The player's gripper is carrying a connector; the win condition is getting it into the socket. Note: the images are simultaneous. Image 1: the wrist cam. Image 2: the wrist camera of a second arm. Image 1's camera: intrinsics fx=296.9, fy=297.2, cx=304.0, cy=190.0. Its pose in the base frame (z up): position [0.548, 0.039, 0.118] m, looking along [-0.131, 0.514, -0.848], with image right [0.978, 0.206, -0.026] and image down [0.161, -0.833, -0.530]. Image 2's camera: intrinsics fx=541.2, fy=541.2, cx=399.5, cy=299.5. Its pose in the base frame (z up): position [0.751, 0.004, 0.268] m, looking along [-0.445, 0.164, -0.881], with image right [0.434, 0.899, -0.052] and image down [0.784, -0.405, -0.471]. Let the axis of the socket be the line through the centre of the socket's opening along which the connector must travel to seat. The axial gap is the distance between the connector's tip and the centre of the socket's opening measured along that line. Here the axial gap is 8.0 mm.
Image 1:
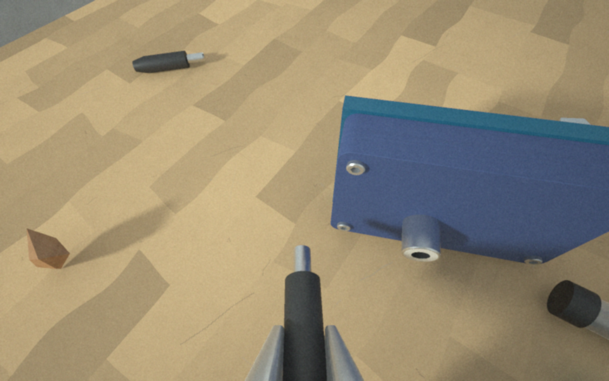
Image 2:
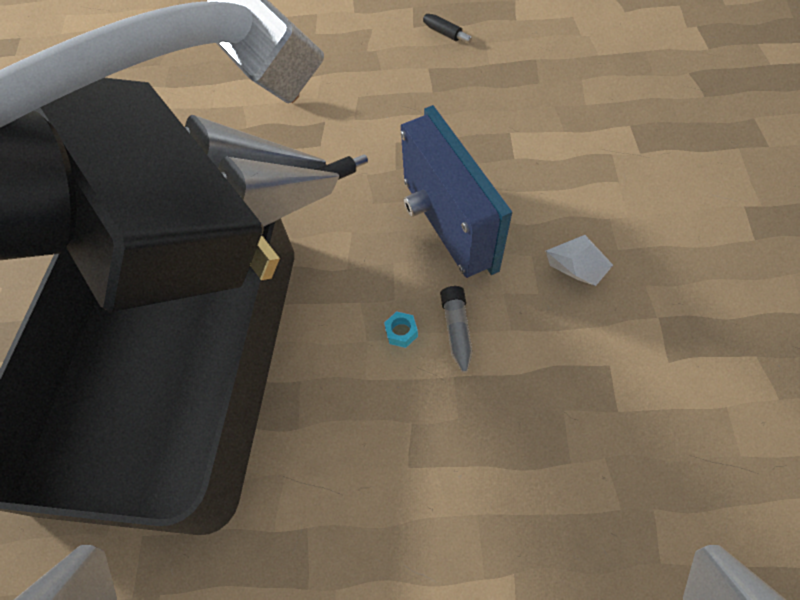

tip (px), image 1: (301, 248)
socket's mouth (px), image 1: (420, 255)
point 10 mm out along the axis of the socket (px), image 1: (420, 285)
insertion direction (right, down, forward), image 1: [0.21, -0.83, 0.51]
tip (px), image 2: (366, 158)
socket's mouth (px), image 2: (408, 207)
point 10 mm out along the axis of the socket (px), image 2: (392, 214)
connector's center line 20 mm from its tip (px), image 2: (338, 169)
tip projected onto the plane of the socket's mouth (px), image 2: (378, 153)
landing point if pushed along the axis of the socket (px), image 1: (306, 225)
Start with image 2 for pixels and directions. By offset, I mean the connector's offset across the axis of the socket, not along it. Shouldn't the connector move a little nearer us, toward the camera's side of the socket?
Yes
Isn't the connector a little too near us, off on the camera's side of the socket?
No
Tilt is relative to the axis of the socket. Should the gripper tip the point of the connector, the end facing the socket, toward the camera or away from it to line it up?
Toward the camera
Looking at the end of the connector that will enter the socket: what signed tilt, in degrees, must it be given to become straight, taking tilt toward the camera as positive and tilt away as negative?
19.8°
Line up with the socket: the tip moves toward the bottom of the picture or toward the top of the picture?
down
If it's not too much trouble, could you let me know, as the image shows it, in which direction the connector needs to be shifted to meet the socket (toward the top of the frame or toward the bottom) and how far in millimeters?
Toward the bottom of the frame, 34 mm
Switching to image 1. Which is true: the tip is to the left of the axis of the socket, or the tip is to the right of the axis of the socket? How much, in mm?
left, 37 mm
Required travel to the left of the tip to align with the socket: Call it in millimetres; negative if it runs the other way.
-37
